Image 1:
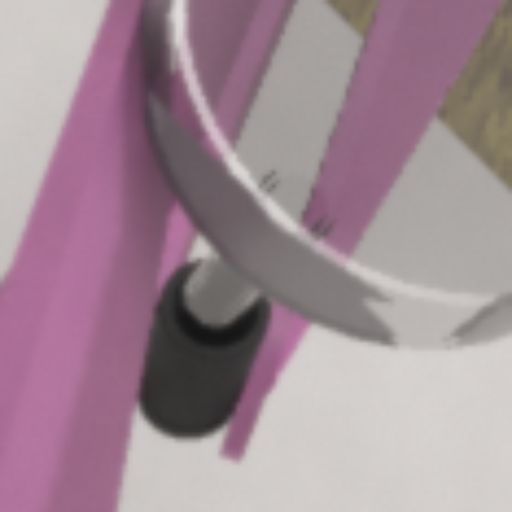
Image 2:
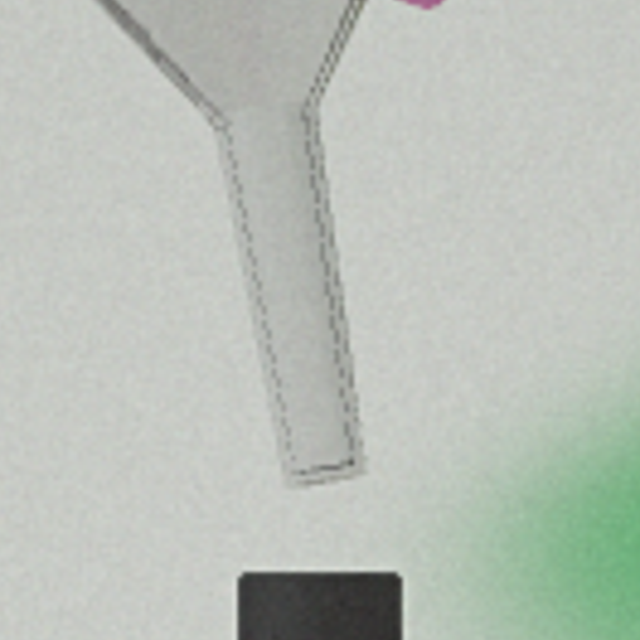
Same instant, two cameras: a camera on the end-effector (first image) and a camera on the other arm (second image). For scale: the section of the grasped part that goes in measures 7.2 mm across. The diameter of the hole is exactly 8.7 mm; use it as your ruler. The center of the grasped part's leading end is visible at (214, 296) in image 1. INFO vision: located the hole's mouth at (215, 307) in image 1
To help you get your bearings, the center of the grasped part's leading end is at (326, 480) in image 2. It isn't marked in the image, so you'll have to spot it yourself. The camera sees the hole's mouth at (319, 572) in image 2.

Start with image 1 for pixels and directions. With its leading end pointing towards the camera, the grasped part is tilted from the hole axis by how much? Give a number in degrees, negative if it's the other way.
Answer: -2

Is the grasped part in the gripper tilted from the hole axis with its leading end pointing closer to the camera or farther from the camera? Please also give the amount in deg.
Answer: 2° farther

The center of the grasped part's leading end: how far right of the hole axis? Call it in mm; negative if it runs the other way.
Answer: 0

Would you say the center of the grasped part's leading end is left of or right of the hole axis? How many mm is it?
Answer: 0 mm

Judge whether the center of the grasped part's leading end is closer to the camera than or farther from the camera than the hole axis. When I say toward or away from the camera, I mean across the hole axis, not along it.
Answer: Closer

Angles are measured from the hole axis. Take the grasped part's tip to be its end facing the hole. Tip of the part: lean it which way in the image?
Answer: Right

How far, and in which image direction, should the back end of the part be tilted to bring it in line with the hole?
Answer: 10° to the left

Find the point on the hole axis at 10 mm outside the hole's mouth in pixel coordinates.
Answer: (230, 265)

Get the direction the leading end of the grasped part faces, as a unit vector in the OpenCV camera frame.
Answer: [-0.37, 0.40, 0.84]

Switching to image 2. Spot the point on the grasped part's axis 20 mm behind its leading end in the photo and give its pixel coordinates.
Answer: (277, 191)

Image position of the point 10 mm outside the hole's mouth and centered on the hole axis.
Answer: (319, 425)

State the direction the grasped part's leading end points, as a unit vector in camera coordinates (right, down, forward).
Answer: [0.17, 0.98, 0.05]

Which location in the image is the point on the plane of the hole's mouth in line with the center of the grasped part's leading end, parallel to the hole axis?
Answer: (326, 572)

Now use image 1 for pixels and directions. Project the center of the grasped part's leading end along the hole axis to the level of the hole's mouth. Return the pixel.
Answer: (205, 322)

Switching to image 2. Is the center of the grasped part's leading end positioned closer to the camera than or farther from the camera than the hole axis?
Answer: Farther
